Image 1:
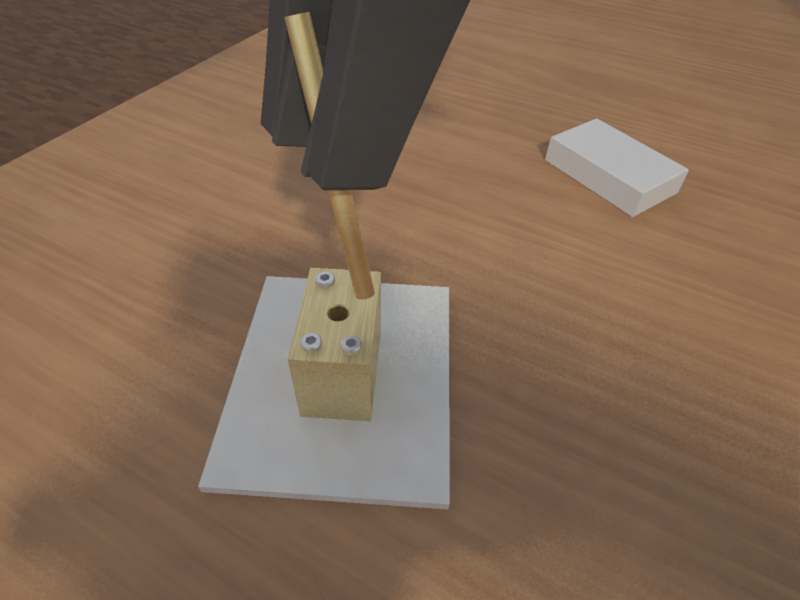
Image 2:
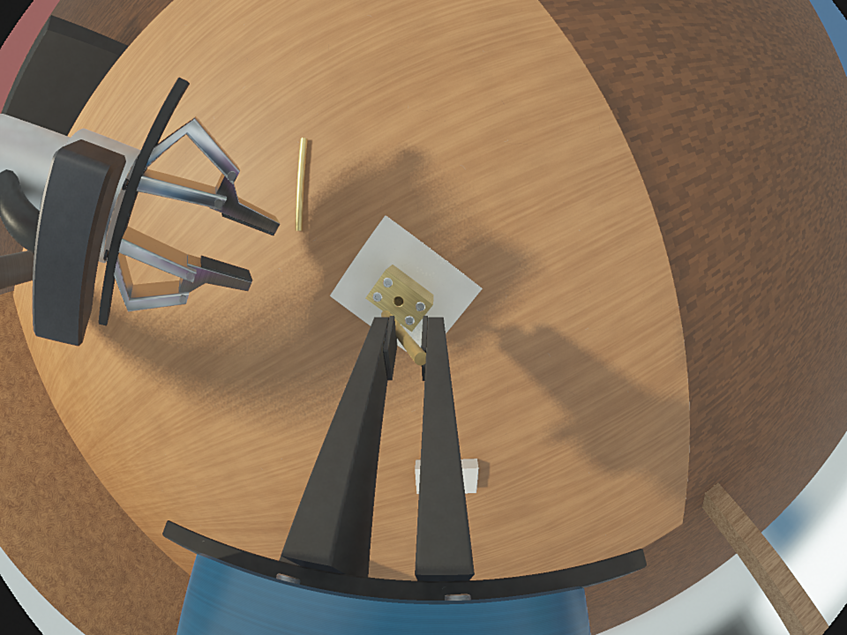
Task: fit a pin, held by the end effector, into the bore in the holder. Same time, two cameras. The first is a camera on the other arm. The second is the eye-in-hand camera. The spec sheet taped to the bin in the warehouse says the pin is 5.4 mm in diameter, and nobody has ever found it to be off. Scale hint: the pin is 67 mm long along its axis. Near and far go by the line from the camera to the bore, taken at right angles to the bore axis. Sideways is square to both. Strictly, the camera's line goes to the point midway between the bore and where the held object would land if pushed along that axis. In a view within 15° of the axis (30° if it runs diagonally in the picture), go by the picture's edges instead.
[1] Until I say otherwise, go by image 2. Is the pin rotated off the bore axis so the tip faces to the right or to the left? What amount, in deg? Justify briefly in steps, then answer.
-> Tip at (385, 314)
50 mm back along its center line: (408, 343)
If it were straight, that would be at (366, 346)
The difference has a component of 35.4 px to the right
At about 2.38 px/mm, that's 35.4 / 2.38 = 14.9 mm
Its rear end leans asin(14.9 / 50) = 17° that way, so its tip points to the left
Answer: Left, 17 degrees
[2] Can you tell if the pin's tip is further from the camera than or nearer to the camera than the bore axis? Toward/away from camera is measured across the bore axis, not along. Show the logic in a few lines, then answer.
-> Image 2: tip at (385, 314), bore at (398, 301)
Image 1: tip at (365, 294), bore at (338, 312)
Let g be the gap along the axis, d the offset away from image 2's camera, and s the offset to the right in image 2
s ≈ -2.7 mm
In image 2 it looks 10.1 mm out along the axis: 0.25 g + 0.97 d + 0.03 s = 10.1
In image 1 it looks 4.2 mm out along the axis: 0.66 g - 0.07 d + 0.74 s = 4.2
Solving: g = 10.2 mm, d = 7.9 mm
Answer: Further
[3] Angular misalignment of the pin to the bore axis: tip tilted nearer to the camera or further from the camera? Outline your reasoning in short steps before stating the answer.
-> Tip at (385, 314)
50 mm back along its center line: (408, 343)
If it were straight, that would be at (366, 346)
The difference has a component of 20.1 px nearer to the camera
At about 2.19 px/mm, that's 20.1 / 2.19 = 9.2 mm
Its rear end leans asin(9.2 / 50) = 11° that way, so its tip points further from the camera
Answer: Further
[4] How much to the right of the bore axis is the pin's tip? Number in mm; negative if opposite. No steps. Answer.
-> -2.7
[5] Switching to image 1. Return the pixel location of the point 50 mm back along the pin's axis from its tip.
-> (318, 101)
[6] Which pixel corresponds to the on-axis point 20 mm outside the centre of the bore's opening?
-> (333, 261)
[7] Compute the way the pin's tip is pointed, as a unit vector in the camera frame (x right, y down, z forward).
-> [0.18, 0.85, 0.50]
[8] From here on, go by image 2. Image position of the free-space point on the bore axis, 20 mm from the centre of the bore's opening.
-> (393, 310)
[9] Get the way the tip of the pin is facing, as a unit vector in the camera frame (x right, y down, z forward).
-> [-0.33, -0.23, 0.91]
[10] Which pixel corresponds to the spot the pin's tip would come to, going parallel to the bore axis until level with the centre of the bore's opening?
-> (388, 310)
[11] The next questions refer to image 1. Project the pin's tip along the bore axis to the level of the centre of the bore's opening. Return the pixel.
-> (365, 319)
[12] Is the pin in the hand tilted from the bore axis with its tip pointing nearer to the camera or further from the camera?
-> Nearer
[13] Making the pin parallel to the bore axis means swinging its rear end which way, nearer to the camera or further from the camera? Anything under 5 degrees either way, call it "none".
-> Nearer
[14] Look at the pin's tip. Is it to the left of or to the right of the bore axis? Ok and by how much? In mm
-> Right, 7.6 mm
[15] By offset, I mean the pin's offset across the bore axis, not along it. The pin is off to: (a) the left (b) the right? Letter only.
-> b
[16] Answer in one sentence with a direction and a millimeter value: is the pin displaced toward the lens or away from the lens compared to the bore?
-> It is displaced 3.1 mm toward the lens.
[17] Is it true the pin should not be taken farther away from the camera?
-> No
